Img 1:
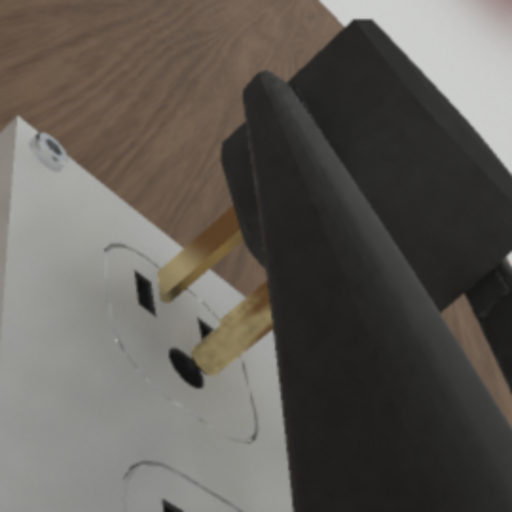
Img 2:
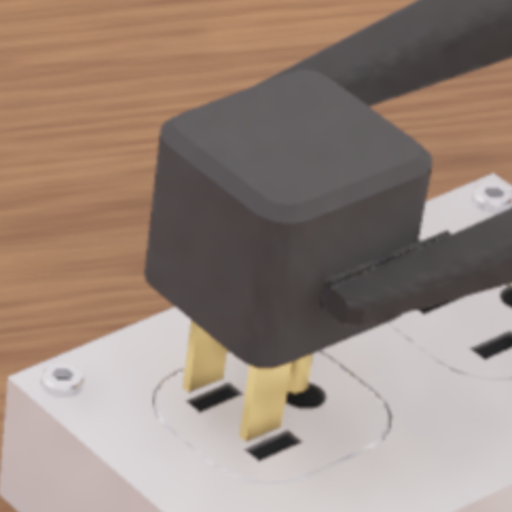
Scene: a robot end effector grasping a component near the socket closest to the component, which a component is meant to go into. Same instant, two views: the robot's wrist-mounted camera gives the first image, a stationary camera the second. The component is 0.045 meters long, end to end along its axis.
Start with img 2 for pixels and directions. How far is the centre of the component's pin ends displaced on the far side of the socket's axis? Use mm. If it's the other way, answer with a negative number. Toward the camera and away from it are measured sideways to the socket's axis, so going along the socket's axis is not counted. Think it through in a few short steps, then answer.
Img 2: tip at (259, 397), socket at (271, 409)
Img 1: tip at (196, 336), socket at (181, 340)
Let g be the gap along the axis, d the offset away from img 2's camera, and s the offset to the right in img 2
s ≈ -1.9 mm
In img 2 it looks 1.3 mm out along the axis: 0.78 g + 0.62 d = 1.3
In img 1 it looks 0.9 mm across the axis (down is positive): 0.98 d - 0.21 s = 0.9
Solving: g = 1.3 mm, d = 0.5 mm
So: 0.5
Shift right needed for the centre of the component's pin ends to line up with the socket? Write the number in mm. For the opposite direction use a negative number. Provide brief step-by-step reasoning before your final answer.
Tip at (259, 397), socket at (271, 409)
Gap along the axis ≈ 1.3 mm
Pushed straight in, it lands at (258, 404)
Its miss has a component of 13.7 px left
Scale that way ≈ 7.18 px/mm
Offset = 13.7 / 7.18 = 1.9 mm
So: 1.9
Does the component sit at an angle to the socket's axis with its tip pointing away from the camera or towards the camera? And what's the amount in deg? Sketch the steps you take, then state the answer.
If it were straight, the component would be seen about 52° from end-on
It's seen about 52° from end-on
Its tail end leans 52 - 52 = 0°
So: 0°
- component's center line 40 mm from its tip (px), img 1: (424, 139)
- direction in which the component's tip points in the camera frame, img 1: [-0.68, 0.68, 0.27]
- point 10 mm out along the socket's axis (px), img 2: (279, 353)
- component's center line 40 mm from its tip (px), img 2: (292, 167)
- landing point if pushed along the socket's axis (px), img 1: (189, 342)
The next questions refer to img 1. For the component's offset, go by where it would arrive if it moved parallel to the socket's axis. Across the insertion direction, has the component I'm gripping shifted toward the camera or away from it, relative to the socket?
It has shifted away from the camera.
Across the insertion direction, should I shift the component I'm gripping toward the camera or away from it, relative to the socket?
I should shift it toward the camera.
